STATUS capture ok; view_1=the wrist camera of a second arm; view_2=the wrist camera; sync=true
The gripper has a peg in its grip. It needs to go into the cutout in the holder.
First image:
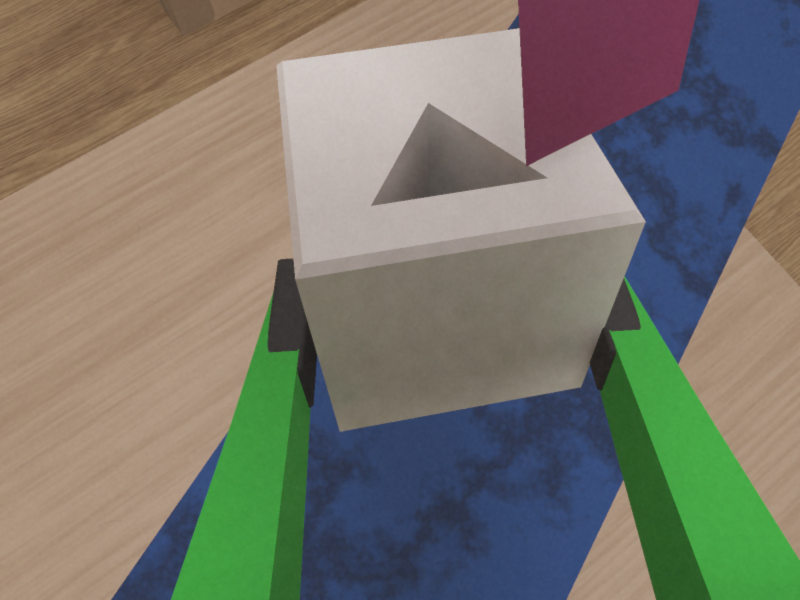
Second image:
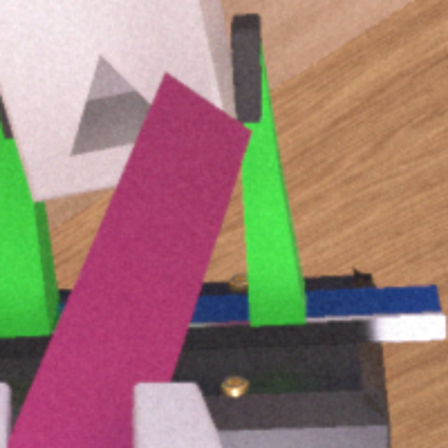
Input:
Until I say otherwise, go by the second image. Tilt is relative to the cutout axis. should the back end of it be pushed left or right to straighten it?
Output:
right

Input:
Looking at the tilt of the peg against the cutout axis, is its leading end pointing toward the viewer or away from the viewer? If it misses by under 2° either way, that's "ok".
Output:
Toward

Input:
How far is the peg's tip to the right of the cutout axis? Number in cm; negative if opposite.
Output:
+1.30

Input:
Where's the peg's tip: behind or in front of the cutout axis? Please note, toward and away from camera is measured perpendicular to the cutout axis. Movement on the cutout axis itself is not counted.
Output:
In front

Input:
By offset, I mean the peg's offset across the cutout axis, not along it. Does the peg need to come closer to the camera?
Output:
No.

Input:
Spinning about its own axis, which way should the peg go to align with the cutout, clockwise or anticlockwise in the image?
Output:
It should go clockwise.

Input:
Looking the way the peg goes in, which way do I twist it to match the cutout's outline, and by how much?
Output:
Clockwise, 13°
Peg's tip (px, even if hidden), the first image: (574, 106)
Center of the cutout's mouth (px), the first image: (448, 159)
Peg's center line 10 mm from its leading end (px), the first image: (578, 24)
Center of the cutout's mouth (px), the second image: (116, 115)
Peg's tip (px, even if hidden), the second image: (193, 119)
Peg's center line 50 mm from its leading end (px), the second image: (123, 301)
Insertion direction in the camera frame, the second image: [0.10, -0.58, 0.81]
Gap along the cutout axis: 0.54 cm
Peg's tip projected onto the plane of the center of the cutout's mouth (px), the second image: (194, 106)
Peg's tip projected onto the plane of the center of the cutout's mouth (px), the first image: (565, 147)

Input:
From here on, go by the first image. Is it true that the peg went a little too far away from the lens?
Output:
Yes
